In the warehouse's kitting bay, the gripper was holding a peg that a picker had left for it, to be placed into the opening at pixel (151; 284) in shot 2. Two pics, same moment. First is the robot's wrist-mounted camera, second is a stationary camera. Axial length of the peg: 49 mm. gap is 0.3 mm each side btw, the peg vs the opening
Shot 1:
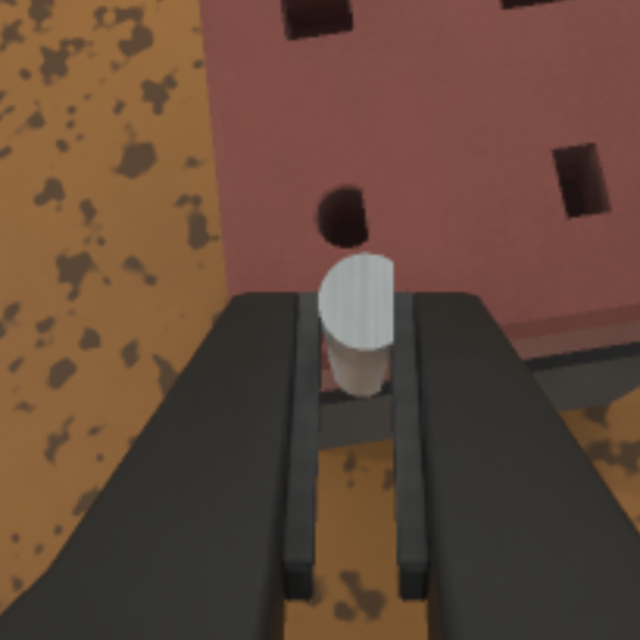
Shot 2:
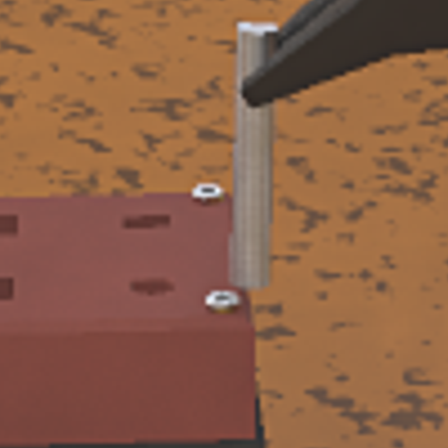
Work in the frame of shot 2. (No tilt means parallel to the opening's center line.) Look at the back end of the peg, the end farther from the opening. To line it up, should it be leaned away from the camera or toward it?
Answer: Toward it
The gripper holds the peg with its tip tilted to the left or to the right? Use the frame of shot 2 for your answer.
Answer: The tip is tilted to the left.
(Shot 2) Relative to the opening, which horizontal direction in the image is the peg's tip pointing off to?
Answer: Left
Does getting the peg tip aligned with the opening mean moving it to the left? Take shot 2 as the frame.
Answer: Yes
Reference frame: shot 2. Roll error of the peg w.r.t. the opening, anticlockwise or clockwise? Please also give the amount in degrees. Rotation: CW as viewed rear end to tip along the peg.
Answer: Clockwise, 8°
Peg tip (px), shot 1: [362, 364]
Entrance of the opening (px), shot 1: [346, 216]
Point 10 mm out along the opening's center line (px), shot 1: [341, 195]
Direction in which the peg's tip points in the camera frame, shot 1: [0.00, 0.37, 0.93]
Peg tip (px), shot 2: [250, 282]
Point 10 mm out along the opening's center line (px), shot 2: [151, 234]
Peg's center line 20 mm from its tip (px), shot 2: [253, 179]
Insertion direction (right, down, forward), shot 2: [0.01, 0.96, 0.28]
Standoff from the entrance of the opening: 0 mm
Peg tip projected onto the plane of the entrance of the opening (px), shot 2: [250, 284]
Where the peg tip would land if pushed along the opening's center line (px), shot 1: [362, 364]
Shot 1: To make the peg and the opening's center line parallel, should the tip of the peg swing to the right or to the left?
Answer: Right
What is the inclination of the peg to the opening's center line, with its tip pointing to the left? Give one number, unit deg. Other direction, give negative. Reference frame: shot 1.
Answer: 3
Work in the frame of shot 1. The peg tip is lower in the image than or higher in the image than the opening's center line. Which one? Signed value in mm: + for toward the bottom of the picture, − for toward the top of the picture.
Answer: 18
